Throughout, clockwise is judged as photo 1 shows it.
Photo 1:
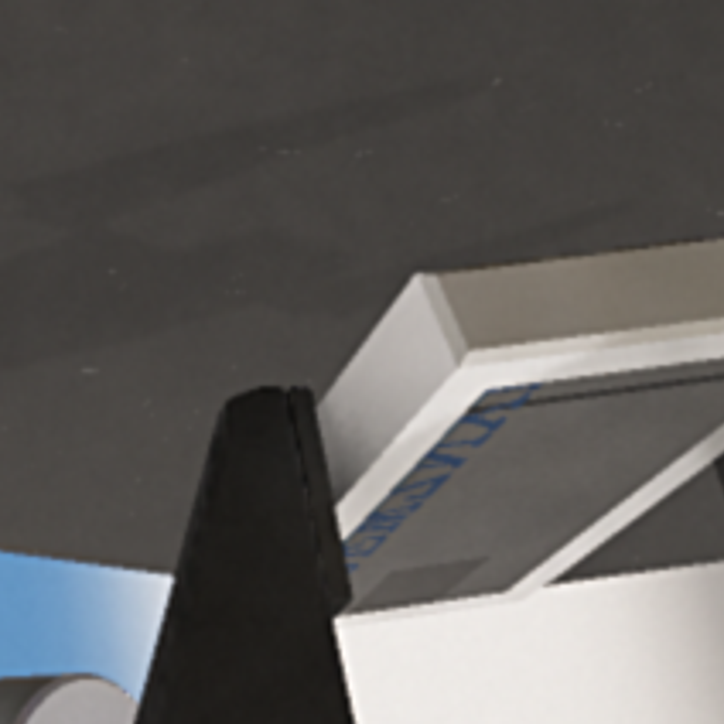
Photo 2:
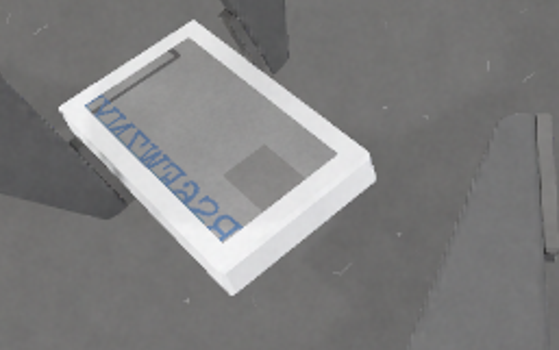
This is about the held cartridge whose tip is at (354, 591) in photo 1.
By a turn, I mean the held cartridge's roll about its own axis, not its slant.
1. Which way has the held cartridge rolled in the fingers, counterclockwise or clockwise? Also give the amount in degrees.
9° counterclockwise
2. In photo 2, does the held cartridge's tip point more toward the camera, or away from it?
Toward
